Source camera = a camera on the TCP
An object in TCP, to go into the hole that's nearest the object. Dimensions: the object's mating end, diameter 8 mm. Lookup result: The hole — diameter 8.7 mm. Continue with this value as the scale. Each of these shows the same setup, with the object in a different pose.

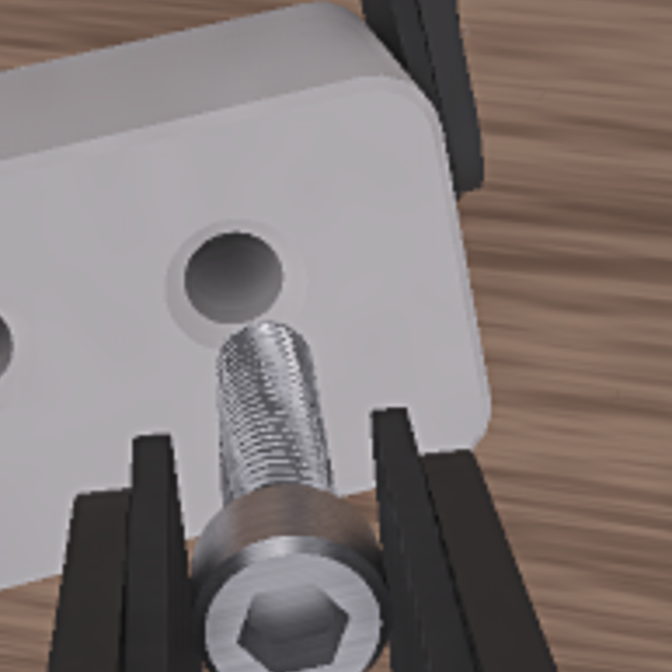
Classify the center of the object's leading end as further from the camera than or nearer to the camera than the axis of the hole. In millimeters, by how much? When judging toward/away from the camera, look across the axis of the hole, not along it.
3 mm further

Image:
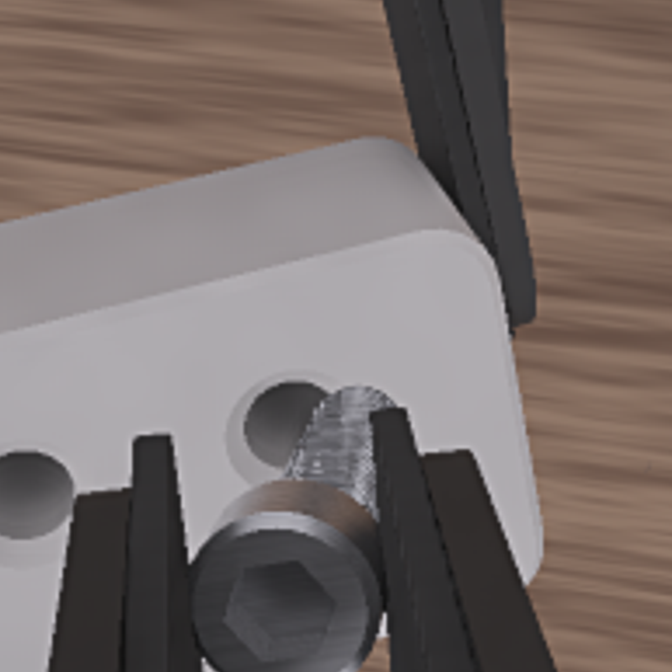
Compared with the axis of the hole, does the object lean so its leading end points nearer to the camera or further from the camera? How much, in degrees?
15 degrees further
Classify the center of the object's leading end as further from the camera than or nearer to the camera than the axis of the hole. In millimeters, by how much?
2 mm nearer
